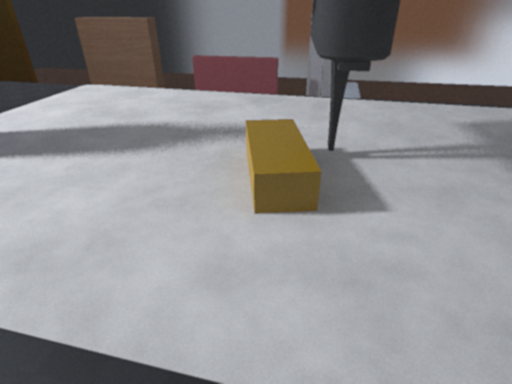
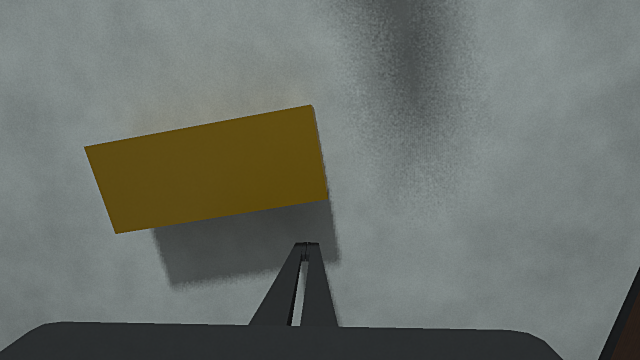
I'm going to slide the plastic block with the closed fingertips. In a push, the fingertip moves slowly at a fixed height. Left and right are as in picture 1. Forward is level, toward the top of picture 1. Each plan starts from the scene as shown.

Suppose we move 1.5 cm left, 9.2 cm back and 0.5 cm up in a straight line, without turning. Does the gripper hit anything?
No.

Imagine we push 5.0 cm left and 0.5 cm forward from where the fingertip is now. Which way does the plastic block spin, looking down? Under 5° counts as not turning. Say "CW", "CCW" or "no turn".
CCW

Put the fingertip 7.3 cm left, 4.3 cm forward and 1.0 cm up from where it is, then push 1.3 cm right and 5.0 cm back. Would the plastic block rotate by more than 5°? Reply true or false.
false
